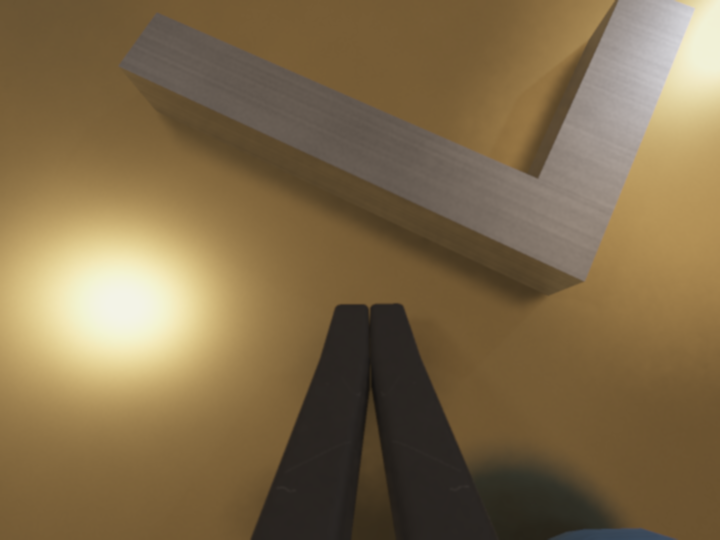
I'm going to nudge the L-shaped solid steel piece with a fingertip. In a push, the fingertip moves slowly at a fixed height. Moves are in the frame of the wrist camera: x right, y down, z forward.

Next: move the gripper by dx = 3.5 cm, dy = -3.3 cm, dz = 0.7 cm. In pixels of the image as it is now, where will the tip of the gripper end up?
(504, 190)

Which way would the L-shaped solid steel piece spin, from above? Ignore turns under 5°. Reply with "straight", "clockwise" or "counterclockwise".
counterclockwise

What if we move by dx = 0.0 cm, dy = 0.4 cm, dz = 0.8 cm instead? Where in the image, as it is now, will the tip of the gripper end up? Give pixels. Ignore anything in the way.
(368, 332)

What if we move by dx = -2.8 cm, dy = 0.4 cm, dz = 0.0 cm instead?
(252, 341)
